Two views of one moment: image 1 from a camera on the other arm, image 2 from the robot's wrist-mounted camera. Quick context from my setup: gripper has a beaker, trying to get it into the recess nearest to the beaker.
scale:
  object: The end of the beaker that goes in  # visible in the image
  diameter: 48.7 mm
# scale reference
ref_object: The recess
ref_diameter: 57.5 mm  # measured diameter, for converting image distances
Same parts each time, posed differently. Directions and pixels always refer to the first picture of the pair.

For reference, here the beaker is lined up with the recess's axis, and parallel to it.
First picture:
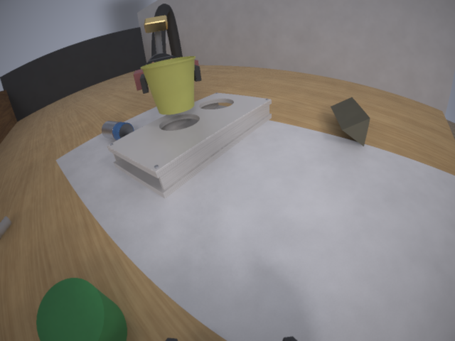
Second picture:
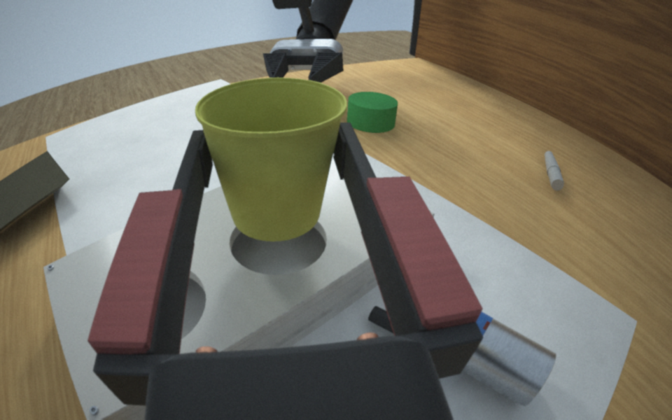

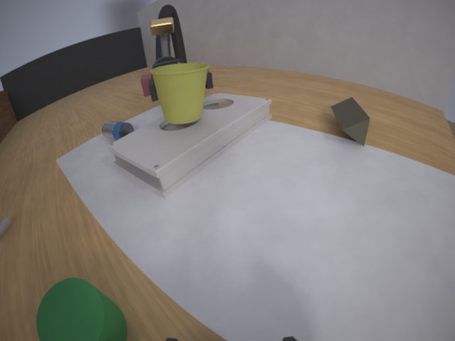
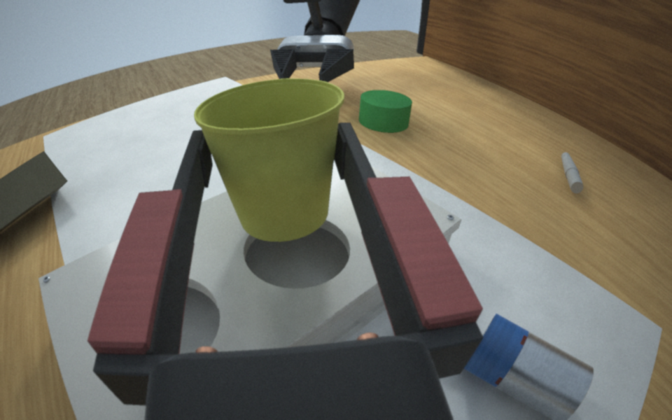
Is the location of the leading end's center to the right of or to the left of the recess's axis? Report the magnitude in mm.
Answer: Right, 6.8 mm
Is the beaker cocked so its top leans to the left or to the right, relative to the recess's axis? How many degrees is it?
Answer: Right, 5°
